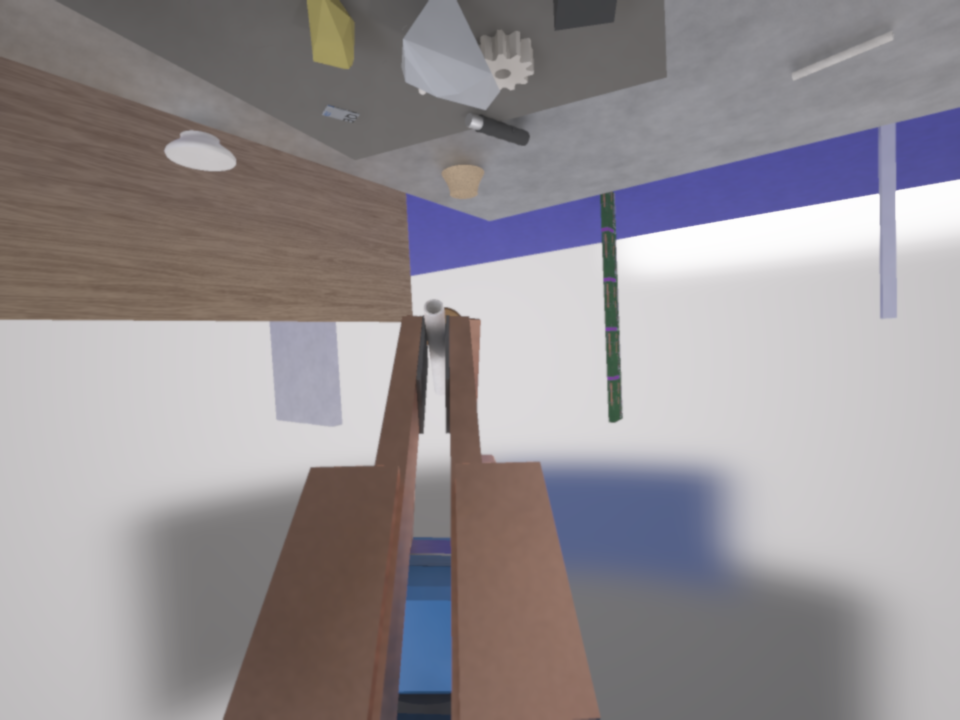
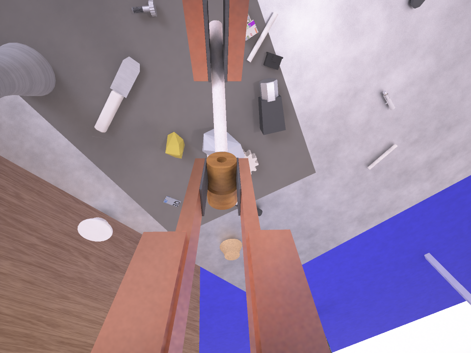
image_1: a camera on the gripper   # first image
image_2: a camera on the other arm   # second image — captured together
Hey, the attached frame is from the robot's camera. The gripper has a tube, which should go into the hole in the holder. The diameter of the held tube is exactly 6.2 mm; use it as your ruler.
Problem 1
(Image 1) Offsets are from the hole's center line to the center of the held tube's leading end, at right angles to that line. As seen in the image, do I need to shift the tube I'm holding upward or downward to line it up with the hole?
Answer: upward
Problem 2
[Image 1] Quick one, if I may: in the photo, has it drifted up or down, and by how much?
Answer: Down, 24 mm
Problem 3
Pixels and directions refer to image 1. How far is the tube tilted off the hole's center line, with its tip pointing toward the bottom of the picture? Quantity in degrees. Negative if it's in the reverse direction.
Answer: 34
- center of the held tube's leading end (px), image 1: (441, 389)
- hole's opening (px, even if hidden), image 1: (442, 330)
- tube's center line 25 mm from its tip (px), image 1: (438, 361)
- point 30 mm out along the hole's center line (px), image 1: (441, 332)
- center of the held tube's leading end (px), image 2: (221, 151)
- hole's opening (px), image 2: (221, 159)
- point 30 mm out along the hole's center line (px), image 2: (220, 114)
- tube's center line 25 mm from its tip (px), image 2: (219, 100)
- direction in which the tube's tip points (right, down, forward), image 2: [0.04, 1.00, 0.08]
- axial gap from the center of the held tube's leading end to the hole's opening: 20 mm
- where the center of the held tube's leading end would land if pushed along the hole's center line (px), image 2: (222, 183)
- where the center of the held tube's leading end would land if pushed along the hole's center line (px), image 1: (442, 381)
